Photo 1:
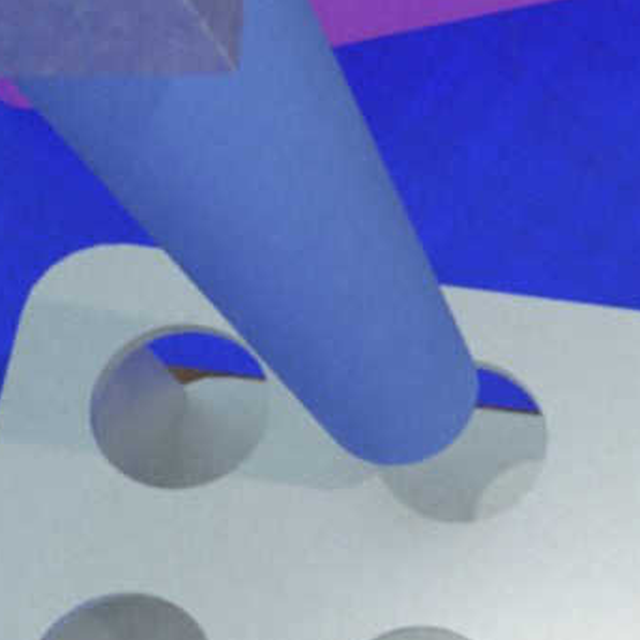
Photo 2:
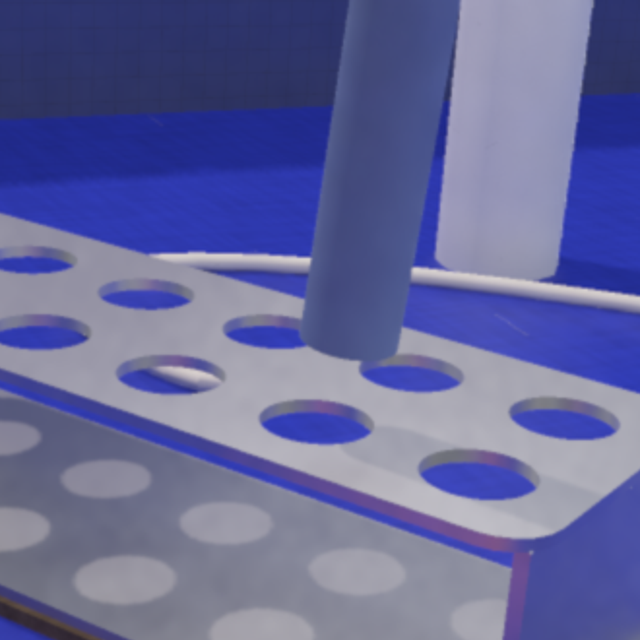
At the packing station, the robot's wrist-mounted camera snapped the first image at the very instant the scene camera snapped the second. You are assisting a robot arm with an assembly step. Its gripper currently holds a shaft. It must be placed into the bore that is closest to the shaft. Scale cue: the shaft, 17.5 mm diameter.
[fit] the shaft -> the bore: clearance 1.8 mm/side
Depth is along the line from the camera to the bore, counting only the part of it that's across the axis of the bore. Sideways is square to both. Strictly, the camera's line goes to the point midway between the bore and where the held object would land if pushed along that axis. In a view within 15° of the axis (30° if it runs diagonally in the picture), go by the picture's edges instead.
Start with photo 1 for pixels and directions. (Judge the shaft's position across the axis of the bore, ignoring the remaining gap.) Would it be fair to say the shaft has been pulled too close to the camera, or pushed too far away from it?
pushed
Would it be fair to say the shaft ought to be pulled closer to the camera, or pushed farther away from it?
pulled
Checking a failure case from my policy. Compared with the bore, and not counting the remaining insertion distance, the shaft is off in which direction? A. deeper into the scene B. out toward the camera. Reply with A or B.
A
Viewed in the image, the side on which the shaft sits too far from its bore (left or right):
Left
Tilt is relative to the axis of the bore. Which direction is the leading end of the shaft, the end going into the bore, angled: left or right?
right
